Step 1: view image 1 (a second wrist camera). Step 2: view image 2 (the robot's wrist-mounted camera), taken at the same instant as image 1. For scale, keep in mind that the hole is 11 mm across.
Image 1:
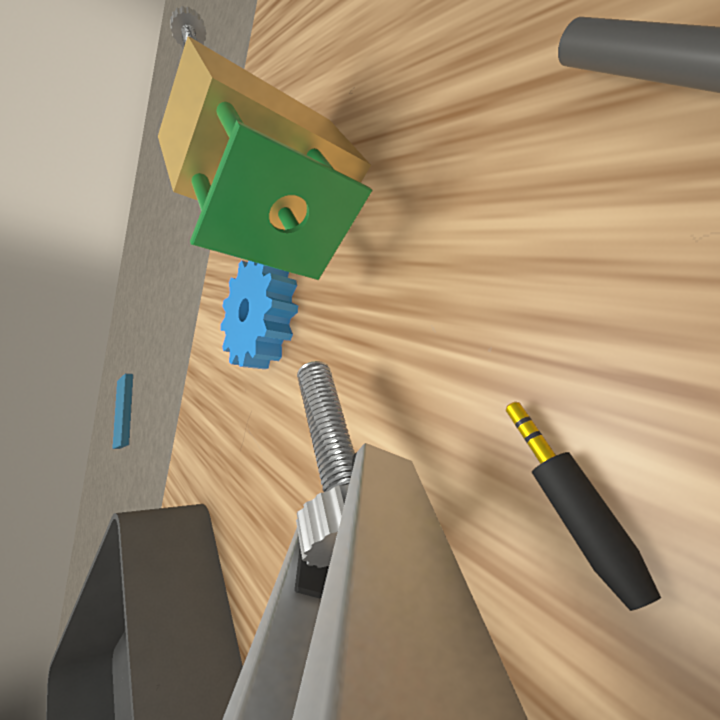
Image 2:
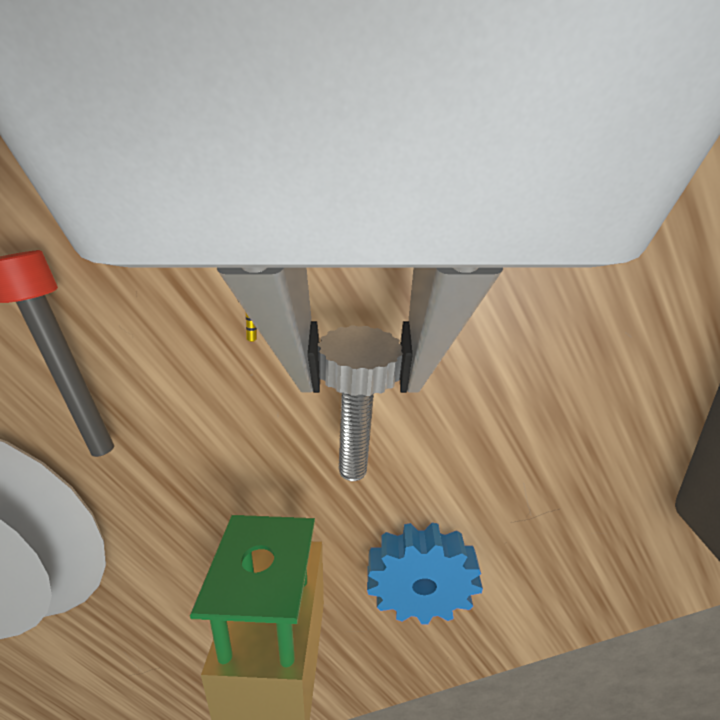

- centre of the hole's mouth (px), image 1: (289, 214)
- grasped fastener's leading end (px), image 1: (313, 371)
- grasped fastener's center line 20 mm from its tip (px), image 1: (328, 428)
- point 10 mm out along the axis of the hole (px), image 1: (301, 235)
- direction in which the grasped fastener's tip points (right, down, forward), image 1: [-0.26, -0.72, 0.64]
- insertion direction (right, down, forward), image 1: [-0.39, -0.71, 0.58]
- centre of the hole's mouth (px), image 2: (257, 558)
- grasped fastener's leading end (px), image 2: (352, 470)
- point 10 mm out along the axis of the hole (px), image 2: (255, 536)
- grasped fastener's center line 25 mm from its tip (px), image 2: (356, 414)
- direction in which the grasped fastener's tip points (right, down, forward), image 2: [-0.06, 0.84, 0.54]
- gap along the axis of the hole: 27 mm
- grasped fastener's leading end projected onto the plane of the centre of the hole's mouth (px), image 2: (351, 528)
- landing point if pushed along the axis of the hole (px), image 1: (286, 312)
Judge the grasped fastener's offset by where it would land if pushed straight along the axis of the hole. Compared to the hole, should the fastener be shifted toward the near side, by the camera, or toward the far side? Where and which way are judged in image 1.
Toward the near side, 32 mm.
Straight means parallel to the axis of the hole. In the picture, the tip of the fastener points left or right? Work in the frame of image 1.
right
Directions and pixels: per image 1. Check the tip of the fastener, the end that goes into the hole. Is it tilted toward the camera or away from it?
Away from it
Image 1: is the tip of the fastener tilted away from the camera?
yes
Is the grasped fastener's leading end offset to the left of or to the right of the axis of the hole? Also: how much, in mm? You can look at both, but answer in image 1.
left, 14 mm
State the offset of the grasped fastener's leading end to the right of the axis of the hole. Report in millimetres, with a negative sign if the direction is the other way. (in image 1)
-14
